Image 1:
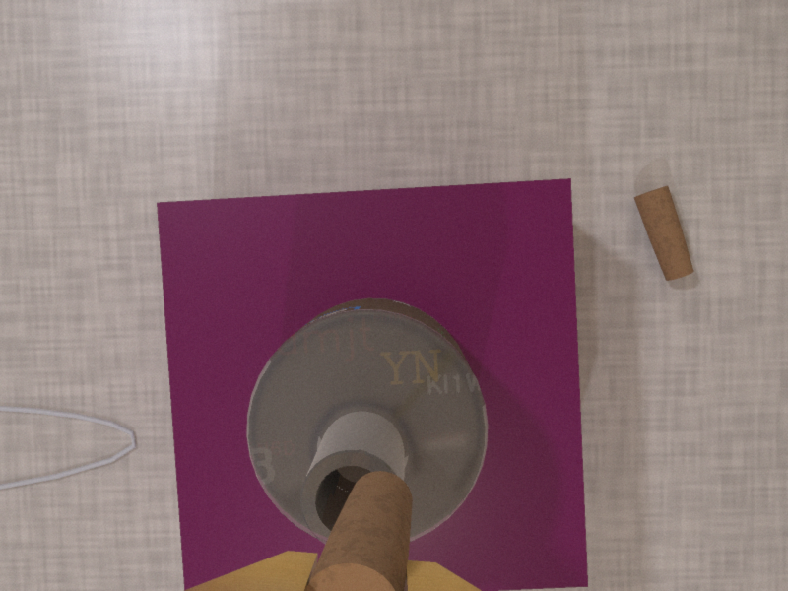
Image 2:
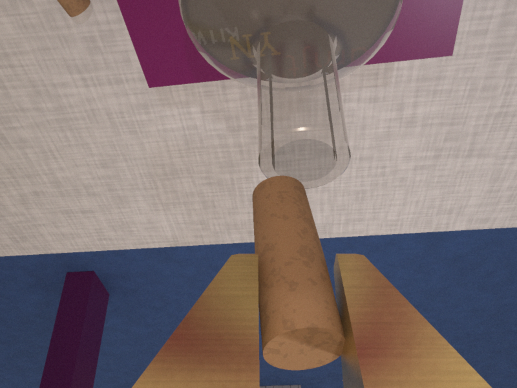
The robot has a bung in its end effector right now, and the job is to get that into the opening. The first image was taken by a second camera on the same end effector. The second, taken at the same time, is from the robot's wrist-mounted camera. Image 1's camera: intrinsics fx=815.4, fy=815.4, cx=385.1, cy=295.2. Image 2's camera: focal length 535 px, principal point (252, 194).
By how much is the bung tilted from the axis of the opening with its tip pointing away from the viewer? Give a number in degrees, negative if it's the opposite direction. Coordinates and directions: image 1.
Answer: -7
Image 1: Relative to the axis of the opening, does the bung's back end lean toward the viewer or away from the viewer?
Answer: Away
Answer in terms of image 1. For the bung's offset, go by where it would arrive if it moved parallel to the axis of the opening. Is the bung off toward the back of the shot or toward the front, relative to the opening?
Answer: Toward the front
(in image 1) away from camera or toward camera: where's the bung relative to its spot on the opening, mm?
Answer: toward camera, 3.4 mm
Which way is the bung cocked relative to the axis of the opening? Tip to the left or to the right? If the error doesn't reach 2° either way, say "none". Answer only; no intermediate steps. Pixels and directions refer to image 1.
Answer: Right
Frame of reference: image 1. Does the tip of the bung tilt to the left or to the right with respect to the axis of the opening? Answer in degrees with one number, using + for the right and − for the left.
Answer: 4
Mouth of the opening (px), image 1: (351, 501)
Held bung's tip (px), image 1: (381, 500)
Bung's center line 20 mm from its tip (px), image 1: (367, 552)
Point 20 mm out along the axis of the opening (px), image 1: (344, 538)
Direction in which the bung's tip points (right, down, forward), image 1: [0.11, -0.18, 0.98]
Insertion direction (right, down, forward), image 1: [0.02, -0.06, 1.00]
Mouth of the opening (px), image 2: (304, 161)
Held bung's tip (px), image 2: (278, 195)
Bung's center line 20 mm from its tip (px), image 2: (291, 270)
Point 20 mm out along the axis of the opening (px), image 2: (311, 238)
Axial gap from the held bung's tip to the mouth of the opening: 6.9 mm
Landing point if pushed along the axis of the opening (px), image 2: (277, 170)
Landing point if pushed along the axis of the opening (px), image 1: (382, 489)
